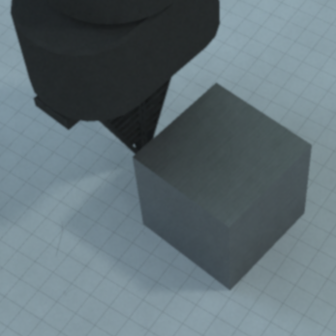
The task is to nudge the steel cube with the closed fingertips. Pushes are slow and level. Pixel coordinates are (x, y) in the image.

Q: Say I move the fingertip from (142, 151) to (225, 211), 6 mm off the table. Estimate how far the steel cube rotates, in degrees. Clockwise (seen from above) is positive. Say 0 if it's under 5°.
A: 0
